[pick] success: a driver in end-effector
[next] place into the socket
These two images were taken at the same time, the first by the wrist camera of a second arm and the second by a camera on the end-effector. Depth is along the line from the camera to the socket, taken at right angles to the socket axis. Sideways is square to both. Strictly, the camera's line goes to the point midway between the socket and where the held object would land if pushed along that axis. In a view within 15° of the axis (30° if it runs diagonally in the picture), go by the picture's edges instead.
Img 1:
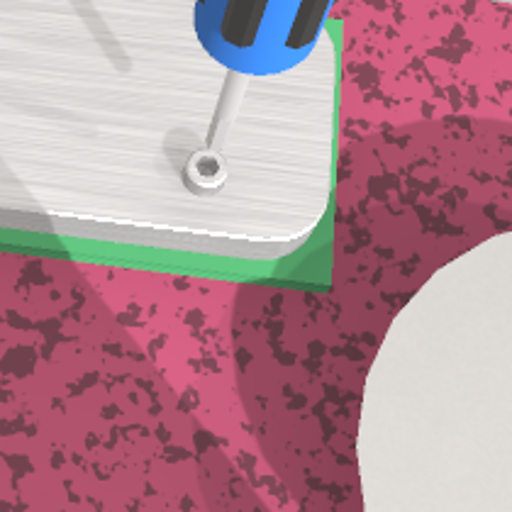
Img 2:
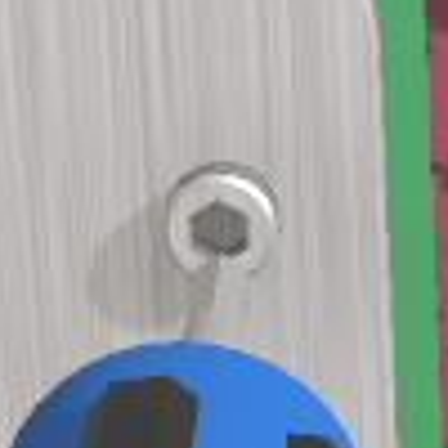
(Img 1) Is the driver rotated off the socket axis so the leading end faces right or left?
Right

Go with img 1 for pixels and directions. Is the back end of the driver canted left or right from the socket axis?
Left

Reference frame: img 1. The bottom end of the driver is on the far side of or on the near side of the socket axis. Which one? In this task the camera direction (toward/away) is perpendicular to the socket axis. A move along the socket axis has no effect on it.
Near side

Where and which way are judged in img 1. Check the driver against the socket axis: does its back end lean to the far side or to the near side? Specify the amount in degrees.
2° to the near side

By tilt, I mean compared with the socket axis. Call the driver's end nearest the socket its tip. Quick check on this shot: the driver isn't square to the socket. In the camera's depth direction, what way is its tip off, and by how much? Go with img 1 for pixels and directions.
Away from the camera, 2°
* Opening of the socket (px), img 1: (207, 166)
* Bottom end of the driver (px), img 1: (215, 143)
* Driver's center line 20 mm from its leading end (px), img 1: (237, 77)
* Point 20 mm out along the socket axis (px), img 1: (235, 103)
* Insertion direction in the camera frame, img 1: [0.01, 0.36, 0.93]
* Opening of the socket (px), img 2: (219, 232)
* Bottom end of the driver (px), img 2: (222, 279)
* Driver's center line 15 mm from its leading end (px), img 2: (207, 369)
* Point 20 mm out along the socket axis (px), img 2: (193, 323)
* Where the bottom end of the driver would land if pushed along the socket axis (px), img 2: (232, 240)
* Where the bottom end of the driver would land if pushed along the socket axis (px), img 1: (203, 170)
